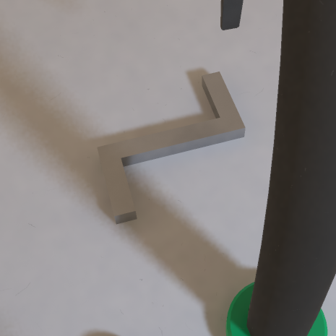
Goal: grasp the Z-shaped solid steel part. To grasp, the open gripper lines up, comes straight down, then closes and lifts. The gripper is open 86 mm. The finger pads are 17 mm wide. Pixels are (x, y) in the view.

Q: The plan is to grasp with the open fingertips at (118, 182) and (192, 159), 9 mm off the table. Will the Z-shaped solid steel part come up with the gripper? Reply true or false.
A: false
